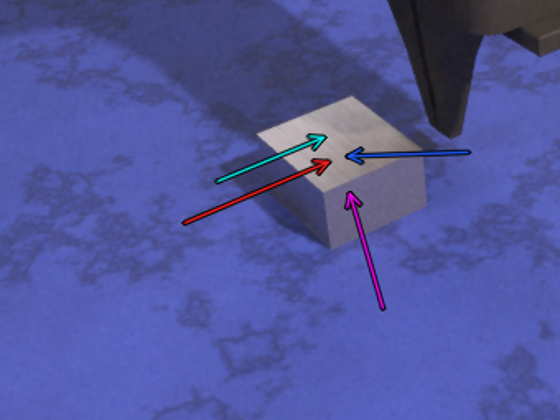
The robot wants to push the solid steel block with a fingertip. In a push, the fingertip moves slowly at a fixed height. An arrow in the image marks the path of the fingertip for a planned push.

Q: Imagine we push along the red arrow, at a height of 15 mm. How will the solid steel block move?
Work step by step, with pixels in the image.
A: The push goes from [184, 223] to [328, 162].
In the image, it goes mostly right.
The center of mass is at [341, 170]. Projected to the push's height, it's at [340, 156].
The push's line passes through the center of mass.
Pushing right, through the center of mass, slides it with almost no turn.
Answer: It slides along with almost no turn.
